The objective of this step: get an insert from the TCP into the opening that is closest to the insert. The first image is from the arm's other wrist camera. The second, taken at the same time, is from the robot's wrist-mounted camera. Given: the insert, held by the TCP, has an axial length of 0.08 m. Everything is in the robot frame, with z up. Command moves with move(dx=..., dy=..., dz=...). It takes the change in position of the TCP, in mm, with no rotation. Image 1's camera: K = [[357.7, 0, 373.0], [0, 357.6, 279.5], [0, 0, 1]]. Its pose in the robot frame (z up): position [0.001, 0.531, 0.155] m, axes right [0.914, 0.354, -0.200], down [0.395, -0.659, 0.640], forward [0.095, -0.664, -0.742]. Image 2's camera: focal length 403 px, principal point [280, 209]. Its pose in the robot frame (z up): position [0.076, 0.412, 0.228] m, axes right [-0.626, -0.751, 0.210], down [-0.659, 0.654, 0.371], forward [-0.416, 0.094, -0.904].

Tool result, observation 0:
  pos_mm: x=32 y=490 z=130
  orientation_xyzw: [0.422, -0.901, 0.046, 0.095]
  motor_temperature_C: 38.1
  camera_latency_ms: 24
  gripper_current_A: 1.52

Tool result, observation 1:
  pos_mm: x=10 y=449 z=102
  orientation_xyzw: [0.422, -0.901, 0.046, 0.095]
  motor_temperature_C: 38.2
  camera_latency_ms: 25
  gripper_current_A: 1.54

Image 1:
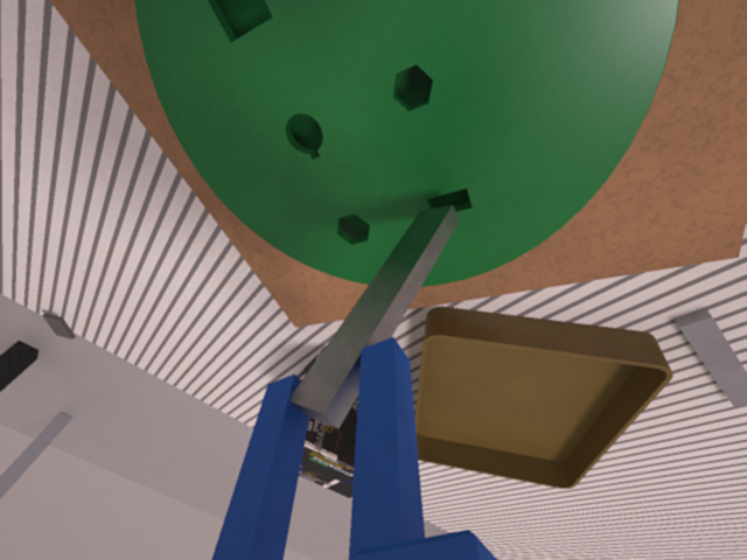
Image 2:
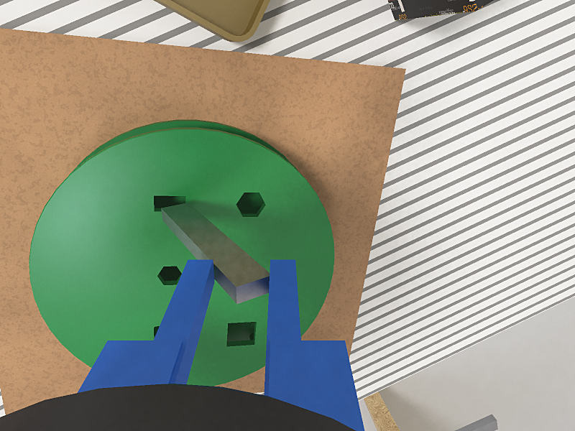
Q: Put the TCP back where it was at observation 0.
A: move(dx=22, dy=41, dz=28)
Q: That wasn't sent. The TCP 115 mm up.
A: move(dx=0, dy=0, dz=115)
